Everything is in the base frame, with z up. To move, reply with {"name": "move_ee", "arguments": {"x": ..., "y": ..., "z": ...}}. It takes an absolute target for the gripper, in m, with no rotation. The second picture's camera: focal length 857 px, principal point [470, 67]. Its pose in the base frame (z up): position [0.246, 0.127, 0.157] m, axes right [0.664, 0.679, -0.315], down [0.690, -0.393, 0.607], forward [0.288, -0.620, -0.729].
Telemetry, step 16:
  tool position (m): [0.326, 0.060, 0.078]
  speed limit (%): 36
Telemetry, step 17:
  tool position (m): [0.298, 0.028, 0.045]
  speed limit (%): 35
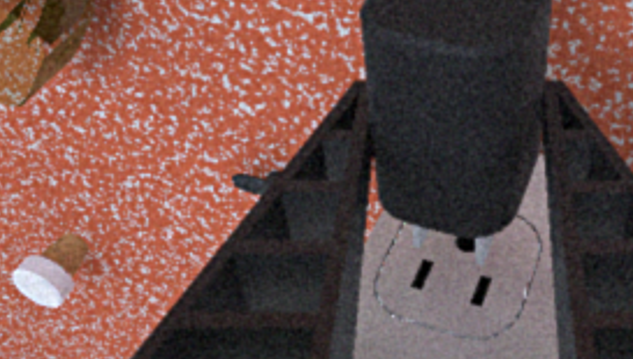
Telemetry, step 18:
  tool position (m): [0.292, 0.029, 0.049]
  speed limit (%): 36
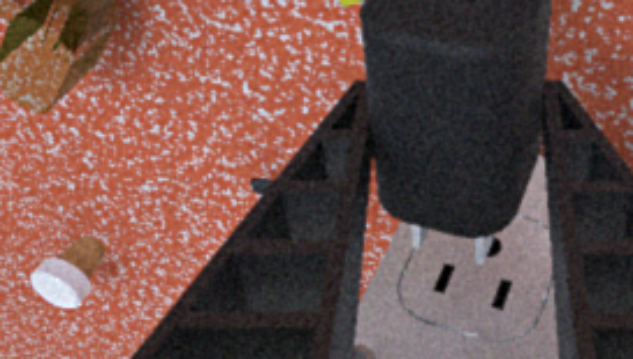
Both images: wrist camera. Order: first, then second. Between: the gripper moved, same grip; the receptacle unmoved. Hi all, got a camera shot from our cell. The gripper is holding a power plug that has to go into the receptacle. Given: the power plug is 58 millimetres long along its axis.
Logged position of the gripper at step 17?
[0.298, 0.028, 0.045]
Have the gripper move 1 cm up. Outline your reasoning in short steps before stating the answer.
Now at [0.292, 0.029, 0.049]
Move by [0.000, 0.000, 0.010]
x: 0.292 + 0.000 = 0.292
y: 0.029 + 0.000 = 0.029
z: 0.049 + 0.010 = 0.059
=> {"name": "move_ee", "arguments": {"x": 0.292, "y": 0.029, "z": 0.059}}
